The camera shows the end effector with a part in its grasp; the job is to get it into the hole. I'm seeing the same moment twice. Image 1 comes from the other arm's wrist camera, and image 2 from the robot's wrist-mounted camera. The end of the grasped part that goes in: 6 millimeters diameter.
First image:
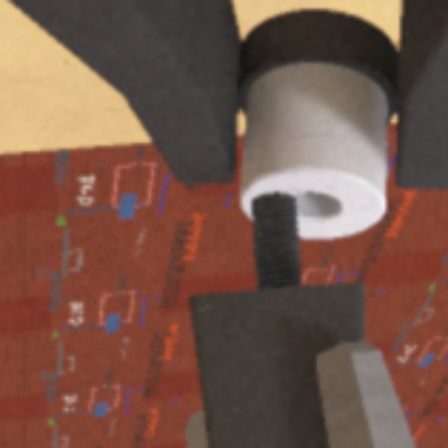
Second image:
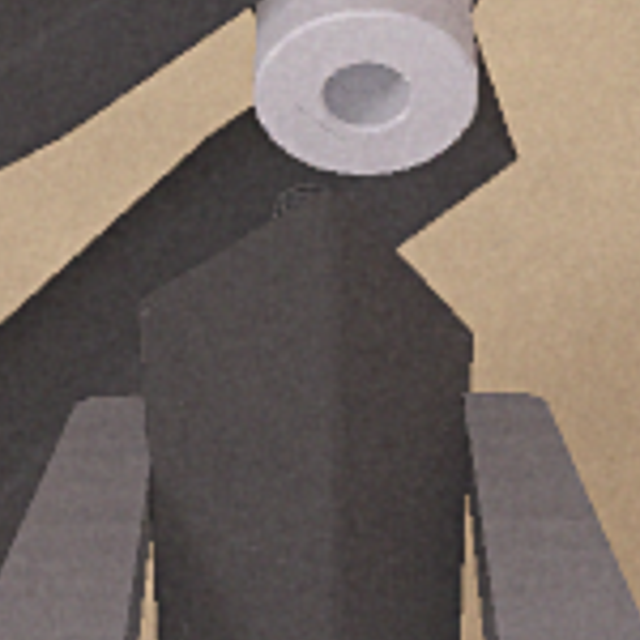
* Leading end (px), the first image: (273, 200)
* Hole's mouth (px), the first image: (312, 206)
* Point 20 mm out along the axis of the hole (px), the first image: (305, 344)
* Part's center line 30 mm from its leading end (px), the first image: (289, 433)
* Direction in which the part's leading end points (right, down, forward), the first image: [-0.08, -0.96, 0.28]
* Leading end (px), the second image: (307, 208)
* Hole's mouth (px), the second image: (366, 98)
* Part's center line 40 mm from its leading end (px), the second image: (309, 554)
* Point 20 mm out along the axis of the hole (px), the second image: (371, 269)
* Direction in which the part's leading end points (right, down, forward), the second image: [-0.05, -0.55, 0.84]
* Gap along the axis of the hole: 4.4 mm
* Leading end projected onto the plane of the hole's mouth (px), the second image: (307, 173)
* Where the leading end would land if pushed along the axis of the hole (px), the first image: (275, 170)
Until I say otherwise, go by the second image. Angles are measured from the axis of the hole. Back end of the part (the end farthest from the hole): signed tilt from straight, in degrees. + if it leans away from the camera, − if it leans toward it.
-8°
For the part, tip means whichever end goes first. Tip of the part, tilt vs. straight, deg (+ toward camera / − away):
-8°
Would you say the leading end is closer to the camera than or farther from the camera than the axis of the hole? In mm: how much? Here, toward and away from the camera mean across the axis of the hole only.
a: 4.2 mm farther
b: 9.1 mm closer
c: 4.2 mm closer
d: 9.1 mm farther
d
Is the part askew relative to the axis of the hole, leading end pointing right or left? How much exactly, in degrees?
Left, 1°
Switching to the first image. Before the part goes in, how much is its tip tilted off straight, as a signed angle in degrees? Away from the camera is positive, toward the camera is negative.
-5°
